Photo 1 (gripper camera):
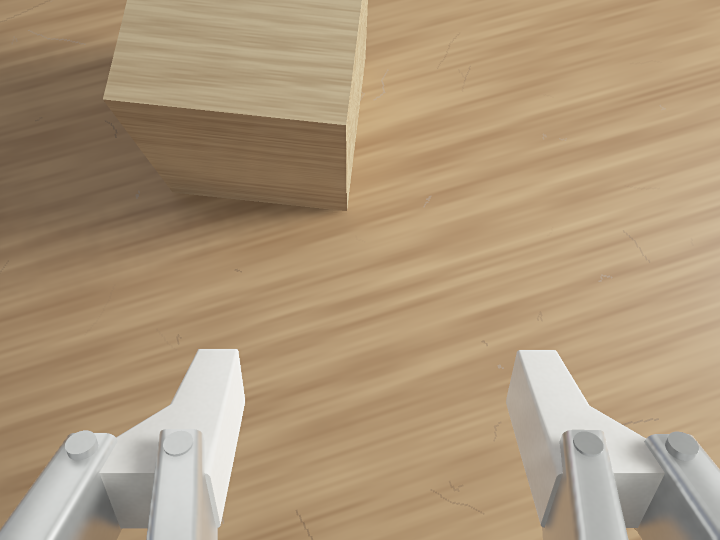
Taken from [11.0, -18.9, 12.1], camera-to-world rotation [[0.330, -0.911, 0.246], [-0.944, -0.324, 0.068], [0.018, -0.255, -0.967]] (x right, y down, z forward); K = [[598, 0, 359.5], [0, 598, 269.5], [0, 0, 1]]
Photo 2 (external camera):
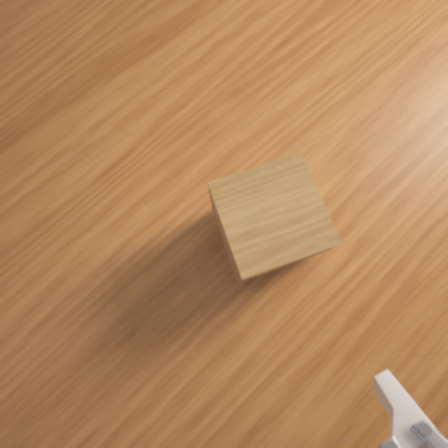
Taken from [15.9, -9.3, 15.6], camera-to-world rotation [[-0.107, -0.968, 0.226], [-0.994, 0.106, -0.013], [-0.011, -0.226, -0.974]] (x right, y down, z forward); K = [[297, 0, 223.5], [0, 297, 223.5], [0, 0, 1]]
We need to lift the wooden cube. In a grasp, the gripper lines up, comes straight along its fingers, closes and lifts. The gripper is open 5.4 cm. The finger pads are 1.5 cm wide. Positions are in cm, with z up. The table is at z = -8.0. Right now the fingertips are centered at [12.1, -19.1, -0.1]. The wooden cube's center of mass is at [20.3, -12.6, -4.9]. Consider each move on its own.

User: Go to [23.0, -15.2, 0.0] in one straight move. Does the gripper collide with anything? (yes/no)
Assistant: no

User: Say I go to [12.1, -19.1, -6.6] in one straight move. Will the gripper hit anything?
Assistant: No.

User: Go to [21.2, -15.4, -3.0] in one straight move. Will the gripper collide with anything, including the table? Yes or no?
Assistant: Yes
